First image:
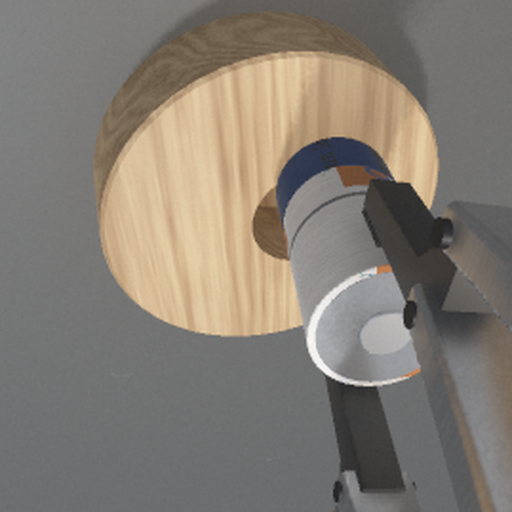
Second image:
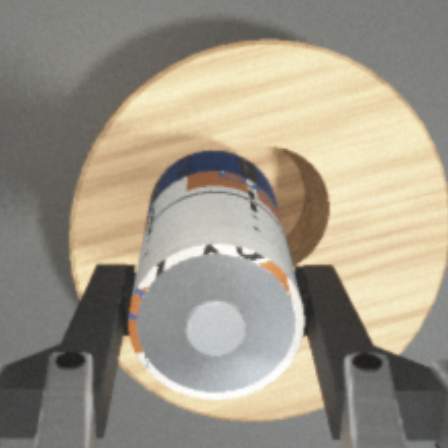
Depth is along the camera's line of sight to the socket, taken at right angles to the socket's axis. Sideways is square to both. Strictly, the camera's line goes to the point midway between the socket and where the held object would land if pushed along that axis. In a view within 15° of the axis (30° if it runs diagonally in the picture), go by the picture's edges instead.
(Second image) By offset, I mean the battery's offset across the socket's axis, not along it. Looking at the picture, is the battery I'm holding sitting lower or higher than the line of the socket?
higher
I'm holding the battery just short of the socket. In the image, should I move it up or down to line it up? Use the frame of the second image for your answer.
down
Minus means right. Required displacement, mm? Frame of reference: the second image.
-16 mm
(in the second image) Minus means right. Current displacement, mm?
16 mm
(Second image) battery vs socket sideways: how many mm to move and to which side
16 mm, right
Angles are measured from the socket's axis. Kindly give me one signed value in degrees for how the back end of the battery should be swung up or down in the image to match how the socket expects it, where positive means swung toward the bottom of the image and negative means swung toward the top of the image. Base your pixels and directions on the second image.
-11.5°
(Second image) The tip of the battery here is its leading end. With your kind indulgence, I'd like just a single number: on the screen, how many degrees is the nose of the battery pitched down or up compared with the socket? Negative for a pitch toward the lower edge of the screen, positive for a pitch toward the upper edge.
+11.5°
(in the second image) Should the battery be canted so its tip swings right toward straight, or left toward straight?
Left
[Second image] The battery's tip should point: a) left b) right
a
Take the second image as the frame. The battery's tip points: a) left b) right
b
